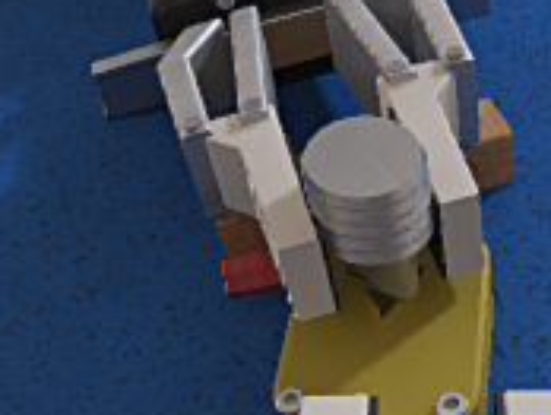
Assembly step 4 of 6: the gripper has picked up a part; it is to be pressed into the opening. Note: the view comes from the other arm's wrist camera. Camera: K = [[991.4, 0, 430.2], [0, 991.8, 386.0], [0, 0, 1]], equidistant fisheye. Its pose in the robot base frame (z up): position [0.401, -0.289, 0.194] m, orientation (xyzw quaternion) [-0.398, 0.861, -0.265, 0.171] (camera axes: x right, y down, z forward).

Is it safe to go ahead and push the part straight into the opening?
No. Turn the part 38° clockwise, as seen from its upper end. Then slide it straight in.
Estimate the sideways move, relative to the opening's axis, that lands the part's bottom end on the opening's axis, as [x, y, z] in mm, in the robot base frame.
[-0.2, -0.3, 0.0]
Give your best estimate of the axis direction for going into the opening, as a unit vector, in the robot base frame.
[0.00, 0.00, -1.00]
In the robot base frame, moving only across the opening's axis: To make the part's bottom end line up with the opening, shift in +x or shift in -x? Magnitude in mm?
0 mm
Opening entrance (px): (387, 283)
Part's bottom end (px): (385, 281)
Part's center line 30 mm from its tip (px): (368, 188)
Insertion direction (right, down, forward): [0.08, 0.59, 0.80]
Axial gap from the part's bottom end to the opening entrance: 1 mm
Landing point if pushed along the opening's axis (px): (386, 283)
